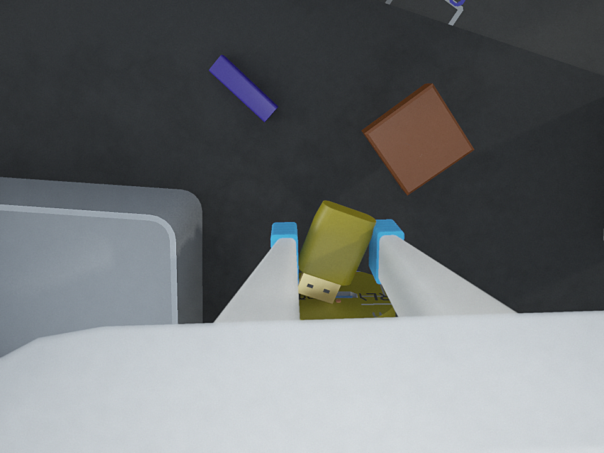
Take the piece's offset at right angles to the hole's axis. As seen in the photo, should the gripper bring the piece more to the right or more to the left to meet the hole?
It should bring it more to the right.

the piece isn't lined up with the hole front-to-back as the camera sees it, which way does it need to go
back, away from the camera

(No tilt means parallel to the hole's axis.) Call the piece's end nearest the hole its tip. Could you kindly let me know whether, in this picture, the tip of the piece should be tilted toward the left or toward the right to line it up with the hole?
The tip should be tilted toward the right.
